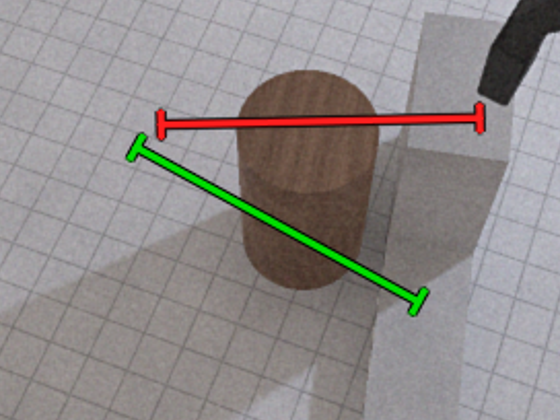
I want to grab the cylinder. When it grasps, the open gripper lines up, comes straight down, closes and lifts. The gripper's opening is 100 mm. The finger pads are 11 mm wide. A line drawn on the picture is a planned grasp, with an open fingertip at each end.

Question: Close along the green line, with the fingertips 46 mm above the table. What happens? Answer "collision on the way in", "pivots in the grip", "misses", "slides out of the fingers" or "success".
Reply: slides out of the fingers
